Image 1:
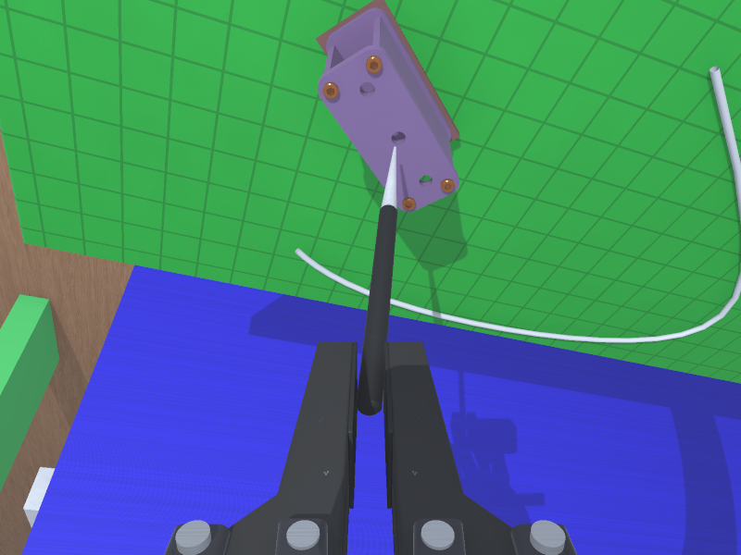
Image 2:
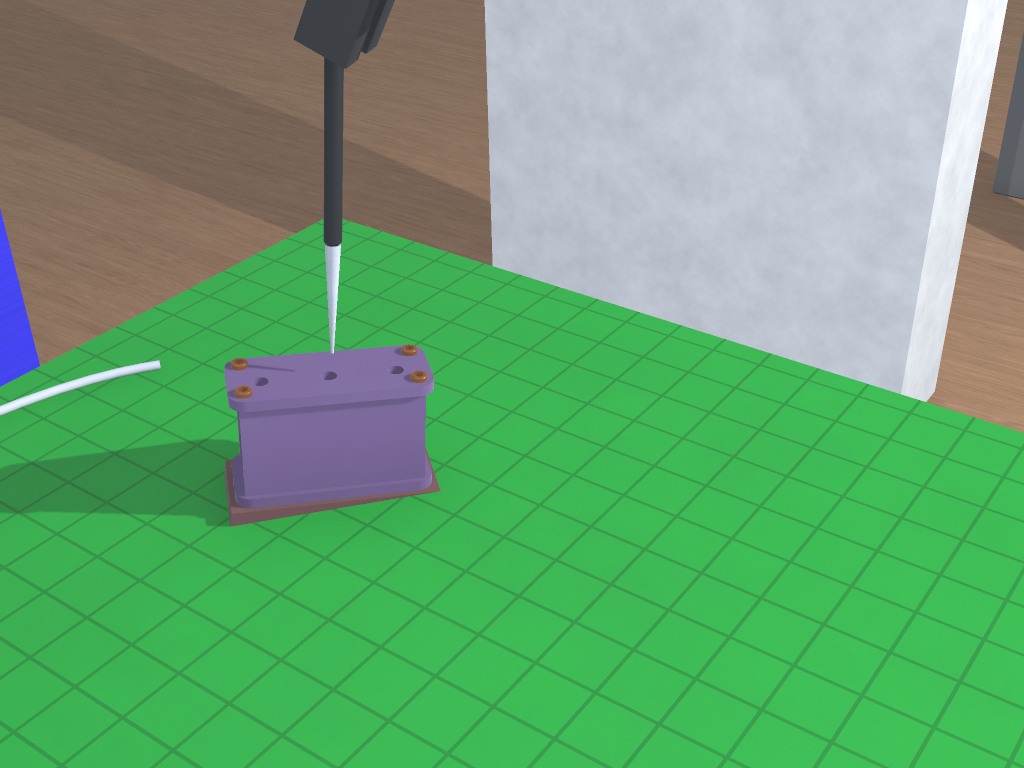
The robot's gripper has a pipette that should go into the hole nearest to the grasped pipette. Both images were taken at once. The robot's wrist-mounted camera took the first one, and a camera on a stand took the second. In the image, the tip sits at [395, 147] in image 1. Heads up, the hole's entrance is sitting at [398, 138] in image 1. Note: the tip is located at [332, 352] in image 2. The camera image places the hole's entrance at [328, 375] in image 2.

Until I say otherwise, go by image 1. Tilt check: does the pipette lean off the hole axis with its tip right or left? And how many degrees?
right, 4°
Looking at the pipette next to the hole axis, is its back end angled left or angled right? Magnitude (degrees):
left, 4°
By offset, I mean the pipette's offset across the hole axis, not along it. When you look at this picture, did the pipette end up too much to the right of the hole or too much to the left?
left
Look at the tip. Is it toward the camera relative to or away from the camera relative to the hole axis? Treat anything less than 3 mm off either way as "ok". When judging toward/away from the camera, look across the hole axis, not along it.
ok
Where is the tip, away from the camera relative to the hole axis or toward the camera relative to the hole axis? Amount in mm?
toward, 0.9 mm
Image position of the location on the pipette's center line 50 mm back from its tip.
[387, 225]
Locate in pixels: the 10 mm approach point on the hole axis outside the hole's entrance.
[399, 151]
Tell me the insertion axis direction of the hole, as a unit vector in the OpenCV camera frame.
[0.02, -0.70, 0.72]
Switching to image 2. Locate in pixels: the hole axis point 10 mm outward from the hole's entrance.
[328, 351]
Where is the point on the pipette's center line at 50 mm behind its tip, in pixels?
[333, 220]
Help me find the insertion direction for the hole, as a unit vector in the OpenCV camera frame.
[-0.05, 0.85, 0.52]
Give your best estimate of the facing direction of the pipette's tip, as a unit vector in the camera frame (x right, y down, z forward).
[-0.07, 0.88, 0.46]
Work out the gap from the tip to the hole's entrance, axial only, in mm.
8.8 mm
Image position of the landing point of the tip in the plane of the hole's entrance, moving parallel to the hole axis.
[332, 374]
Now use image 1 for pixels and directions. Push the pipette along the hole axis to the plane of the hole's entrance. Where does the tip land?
[394, 136]
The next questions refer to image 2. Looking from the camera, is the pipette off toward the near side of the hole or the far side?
Far side
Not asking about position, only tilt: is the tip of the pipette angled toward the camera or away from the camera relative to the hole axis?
toward
